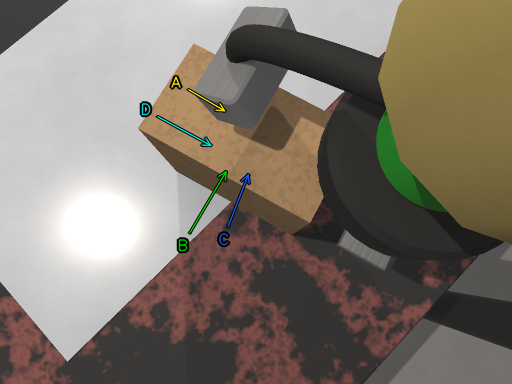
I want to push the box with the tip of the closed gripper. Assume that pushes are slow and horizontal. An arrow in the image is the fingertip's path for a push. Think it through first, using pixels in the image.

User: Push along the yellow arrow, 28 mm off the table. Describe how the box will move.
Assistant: Center of mass: (250, 154)
Path: (188, 89) to (224, 110)
Looking along the push, its line passes 26 mm left of the center of mass.
Pushing on the left turns it clockwise.
Answer: It slides, and turns clockwise by about 5° (seen from above).
